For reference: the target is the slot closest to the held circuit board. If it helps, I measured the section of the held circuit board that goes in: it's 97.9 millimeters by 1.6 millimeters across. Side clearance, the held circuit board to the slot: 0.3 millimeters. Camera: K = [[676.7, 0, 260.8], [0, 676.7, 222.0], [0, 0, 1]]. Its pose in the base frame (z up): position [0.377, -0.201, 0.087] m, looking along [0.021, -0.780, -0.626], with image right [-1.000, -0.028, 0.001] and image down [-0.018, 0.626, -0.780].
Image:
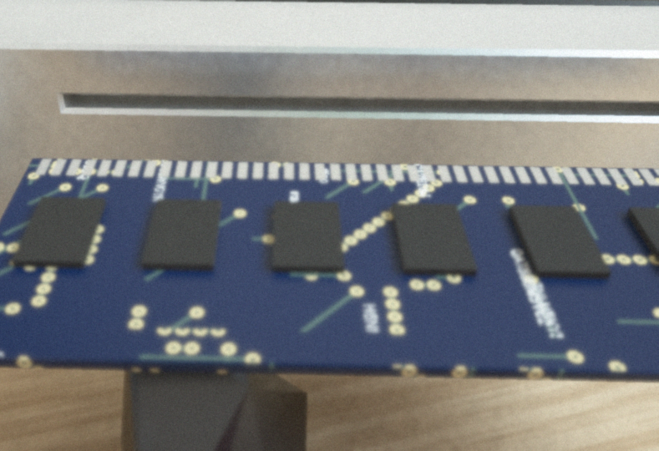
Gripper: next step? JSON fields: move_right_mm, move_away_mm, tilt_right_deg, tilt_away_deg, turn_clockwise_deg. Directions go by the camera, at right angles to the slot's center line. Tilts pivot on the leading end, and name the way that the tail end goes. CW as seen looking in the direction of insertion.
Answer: {"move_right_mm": 0.0, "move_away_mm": 0.0, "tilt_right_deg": 0, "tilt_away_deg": 0, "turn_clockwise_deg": 0}
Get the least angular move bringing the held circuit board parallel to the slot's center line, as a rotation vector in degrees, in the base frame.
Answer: [0, 0, 0]
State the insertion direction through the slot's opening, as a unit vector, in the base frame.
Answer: [0.00, -1.00, 0.00]
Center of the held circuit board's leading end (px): [401, 168]
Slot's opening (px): [387, 108]
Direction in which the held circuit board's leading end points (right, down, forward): [0.03, -0.63, 0.78]
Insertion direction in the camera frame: [0.03, -0.63, 0.78]
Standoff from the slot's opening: 16.2 mm
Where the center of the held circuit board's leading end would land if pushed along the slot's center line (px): [387, 107]
